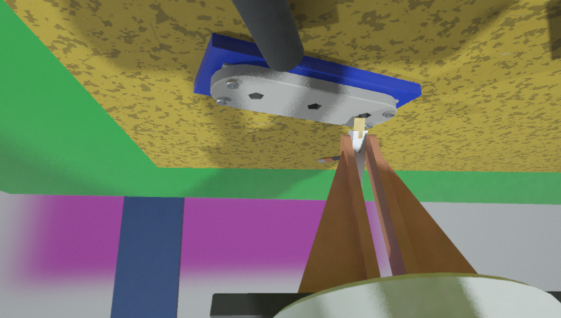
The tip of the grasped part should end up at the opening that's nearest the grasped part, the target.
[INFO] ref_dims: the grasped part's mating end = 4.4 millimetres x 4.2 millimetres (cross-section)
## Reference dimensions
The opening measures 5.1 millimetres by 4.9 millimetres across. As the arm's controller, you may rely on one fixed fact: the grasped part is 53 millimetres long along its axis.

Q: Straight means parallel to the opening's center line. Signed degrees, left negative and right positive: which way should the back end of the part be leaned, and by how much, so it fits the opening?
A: +10°
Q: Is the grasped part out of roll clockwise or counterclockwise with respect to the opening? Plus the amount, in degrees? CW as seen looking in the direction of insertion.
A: Hard to tell from this view: probably between 21° clockwise and 20° counterclockwise. I'd look again from closer, or from another side.
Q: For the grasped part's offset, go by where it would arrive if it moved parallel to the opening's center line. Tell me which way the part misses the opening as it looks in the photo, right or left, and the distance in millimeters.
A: Left, 2 millimeters
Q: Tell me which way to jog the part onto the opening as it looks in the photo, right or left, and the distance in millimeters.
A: Right, 2 millimeters
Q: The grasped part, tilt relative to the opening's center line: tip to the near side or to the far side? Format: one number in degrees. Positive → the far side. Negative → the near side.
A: -30
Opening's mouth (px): (364, 115)
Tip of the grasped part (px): (359, 117)
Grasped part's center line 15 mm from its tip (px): (356, 154)
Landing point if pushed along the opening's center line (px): (359, 115)
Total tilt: 31°
